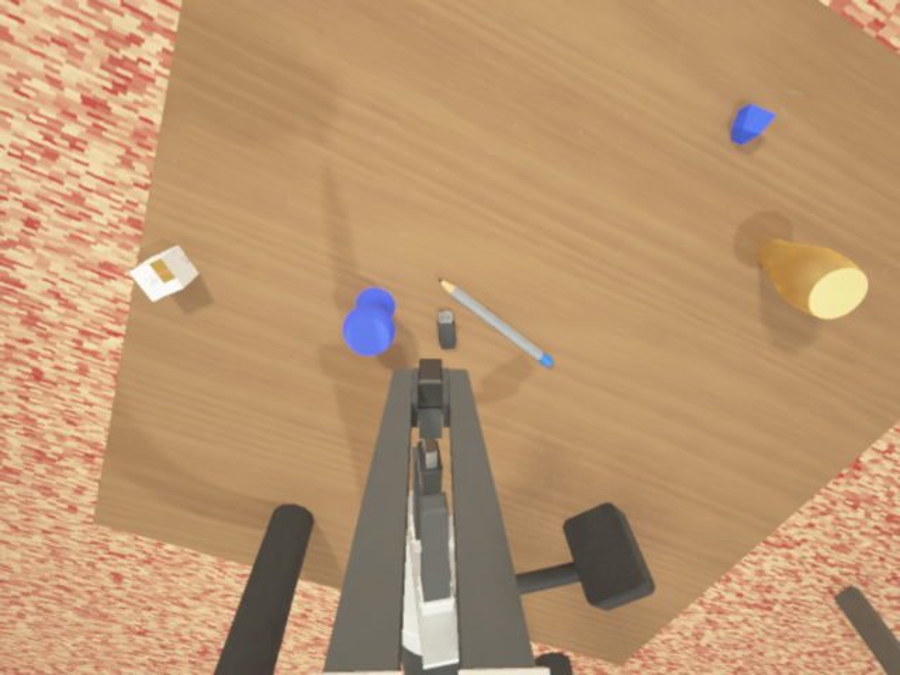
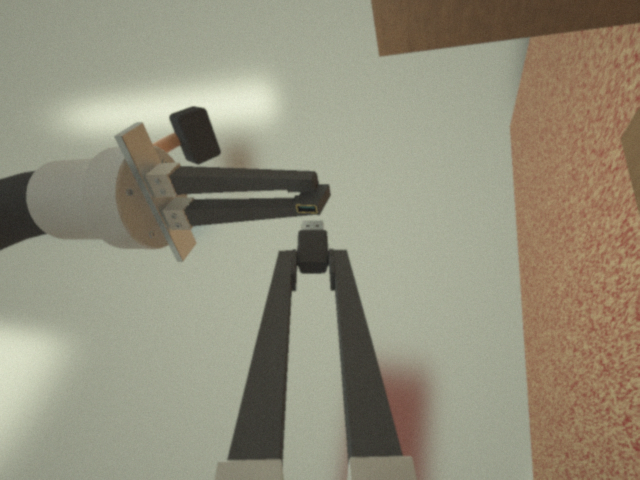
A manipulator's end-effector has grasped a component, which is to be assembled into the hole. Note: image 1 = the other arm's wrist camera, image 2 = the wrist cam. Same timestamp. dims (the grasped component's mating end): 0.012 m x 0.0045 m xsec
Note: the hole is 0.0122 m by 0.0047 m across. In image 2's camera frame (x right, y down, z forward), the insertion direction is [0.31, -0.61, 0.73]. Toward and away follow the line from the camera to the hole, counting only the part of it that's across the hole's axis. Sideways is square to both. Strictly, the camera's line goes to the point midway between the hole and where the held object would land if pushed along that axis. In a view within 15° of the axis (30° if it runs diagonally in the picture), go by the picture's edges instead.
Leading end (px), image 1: (429, 439)
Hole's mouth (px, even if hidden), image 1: (430, 424)
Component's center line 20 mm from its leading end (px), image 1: (429, 464)
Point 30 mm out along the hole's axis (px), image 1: (430, 486)
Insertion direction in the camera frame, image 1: [0.02, -0.89, -0.46]
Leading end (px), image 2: (312, 223)
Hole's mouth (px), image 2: (306, 209)
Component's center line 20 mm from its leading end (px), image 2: (312, 245)
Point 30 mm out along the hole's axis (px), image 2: (287, 239)
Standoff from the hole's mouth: 14 mm
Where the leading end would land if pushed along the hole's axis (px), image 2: (320, 210)
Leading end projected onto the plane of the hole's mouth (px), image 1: (429, 411)
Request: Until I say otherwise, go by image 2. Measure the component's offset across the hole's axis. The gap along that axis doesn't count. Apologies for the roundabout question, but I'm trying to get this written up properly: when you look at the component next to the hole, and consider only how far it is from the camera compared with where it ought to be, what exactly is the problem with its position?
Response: It's too close to the camera
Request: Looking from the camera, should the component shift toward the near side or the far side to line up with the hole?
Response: Far side
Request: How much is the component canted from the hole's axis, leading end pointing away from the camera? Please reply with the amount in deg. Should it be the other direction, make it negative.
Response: 12
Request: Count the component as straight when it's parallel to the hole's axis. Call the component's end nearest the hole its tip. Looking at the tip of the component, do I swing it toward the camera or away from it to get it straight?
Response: Toward
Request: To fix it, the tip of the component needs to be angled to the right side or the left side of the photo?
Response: It needs to be angled to the right side.
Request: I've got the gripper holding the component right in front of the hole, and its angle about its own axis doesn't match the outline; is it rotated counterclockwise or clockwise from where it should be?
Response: It's rotated 9° clockwise from where it should be.
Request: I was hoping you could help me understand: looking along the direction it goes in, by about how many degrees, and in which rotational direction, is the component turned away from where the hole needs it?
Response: 9° clockwise
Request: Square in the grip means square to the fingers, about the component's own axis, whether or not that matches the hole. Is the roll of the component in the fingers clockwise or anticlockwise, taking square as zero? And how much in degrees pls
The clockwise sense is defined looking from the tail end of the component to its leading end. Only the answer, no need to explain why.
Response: 0°
